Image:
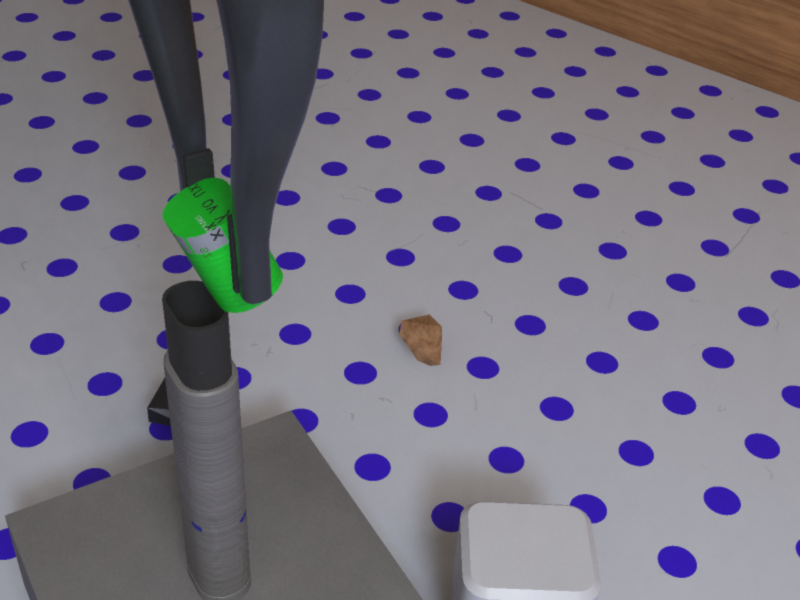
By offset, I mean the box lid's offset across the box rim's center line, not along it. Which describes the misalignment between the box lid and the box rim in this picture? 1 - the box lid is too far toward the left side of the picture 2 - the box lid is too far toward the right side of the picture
2
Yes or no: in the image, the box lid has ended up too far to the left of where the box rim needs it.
No
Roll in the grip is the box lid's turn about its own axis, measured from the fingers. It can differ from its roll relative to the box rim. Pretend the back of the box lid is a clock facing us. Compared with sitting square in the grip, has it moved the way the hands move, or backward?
It has moved backward, 2°.
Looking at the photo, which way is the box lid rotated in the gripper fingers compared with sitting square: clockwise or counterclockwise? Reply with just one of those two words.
counterclockwise
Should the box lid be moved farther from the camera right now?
No
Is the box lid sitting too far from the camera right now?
Yes
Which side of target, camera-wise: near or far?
Far.
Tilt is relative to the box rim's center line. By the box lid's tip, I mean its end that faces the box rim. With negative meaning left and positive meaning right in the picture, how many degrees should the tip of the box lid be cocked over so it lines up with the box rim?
-23°
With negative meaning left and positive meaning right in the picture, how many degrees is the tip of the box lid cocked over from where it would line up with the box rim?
23°
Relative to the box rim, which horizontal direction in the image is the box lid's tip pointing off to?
Right
